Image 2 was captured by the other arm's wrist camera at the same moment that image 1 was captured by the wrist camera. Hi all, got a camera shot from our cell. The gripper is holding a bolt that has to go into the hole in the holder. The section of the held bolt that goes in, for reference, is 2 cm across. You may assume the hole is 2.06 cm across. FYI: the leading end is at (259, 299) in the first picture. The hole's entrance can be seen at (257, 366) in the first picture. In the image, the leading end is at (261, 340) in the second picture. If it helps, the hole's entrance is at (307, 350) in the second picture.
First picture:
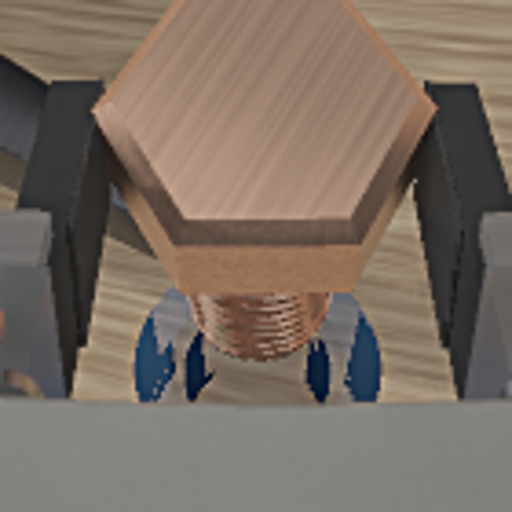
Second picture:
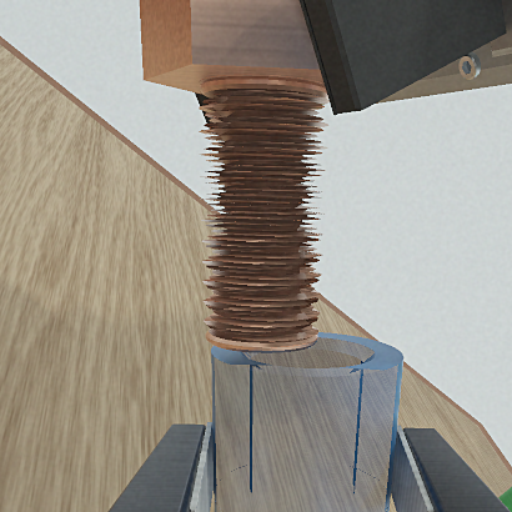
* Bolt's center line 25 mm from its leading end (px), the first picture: (261, 220)
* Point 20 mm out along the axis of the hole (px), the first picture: (259, 313)
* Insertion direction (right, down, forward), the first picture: [0.00, 0.61, 0.79]
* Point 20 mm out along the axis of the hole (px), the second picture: (311, 234)
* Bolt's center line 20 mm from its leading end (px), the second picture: (263, 217)
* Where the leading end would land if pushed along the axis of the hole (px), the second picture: (261, 355)
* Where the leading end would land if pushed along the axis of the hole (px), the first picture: (259, 305)

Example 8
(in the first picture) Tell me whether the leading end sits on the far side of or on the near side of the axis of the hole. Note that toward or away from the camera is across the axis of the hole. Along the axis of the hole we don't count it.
Far side

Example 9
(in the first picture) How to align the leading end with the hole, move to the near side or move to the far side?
Near side

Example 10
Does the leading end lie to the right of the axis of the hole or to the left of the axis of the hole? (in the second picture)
Left

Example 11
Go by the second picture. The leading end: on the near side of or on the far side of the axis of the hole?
Near side

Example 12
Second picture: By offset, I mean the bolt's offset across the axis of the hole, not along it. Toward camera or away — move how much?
4.4 mm away from the camera.
